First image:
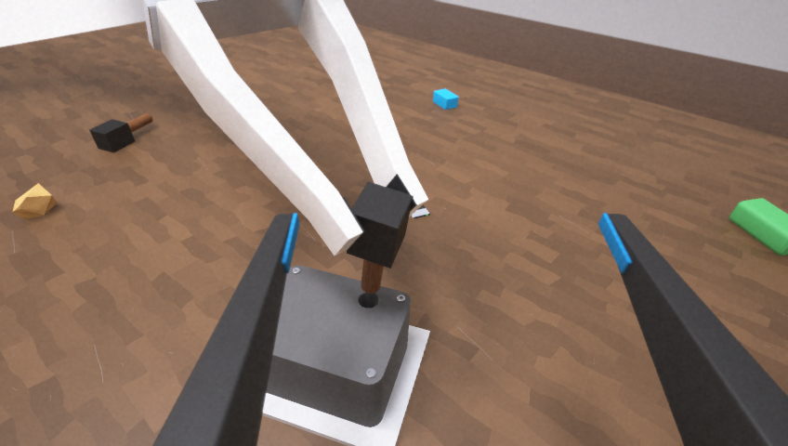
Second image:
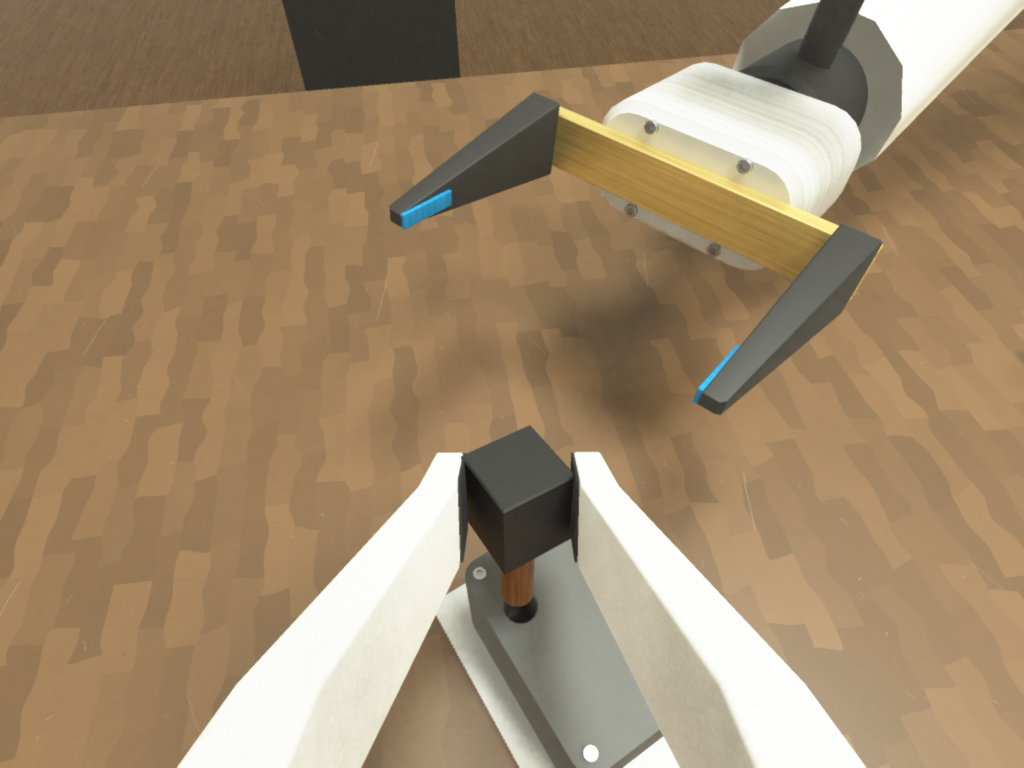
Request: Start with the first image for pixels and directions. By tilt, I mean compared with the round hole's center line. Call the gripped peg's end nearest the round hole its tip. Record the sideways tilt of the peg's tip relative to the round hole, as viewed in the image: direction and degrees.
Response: Left, 5.3°
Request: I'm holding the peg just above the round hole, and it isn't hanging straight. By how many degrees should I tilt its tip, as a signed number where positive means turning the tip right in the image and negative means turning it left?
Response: 5.3°
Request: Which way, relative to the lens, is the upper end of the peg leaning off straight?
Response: Toward the lens
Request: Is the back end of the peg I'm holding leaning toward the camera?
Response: Yes.
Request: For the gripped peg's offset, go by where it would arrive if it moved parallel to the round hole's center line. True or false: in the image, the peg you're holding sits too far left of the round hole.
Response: False
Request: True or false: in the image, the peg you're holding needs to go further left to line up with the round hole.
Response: True
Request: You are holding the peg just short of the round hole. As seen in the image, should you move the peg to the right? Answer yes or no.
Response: No
